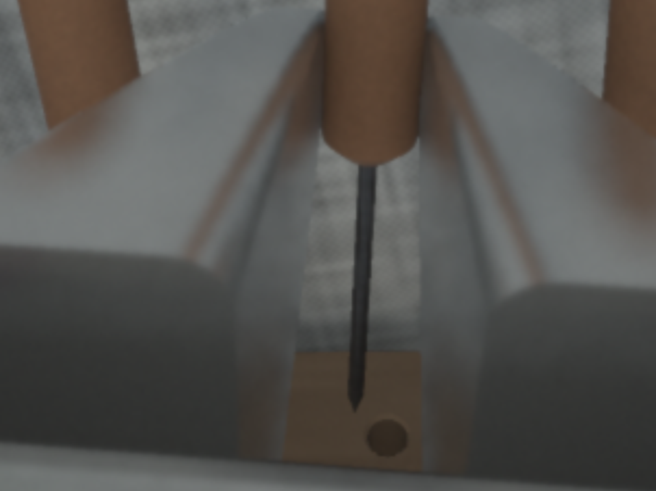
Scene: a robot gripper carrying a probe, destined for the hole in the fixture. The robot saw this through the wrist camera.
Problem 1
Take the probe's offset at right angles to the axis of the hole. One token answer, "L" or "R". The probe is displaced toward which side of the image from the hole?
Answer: L
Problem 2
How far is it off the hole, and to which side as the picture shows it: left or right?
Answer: 3.7 mm to the left
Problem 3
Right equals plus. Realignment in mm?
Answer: 3.7 mm
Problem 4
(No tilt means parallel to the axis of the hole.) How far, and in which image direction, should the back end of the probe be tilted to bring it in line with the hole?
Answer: 5° to the left
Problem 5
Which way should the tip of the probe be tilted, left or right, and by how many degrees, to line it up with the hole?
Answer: Right, 5 degrees
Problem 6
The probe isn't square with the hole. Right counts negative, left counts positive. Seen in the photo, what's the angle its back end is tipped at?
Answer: -5°
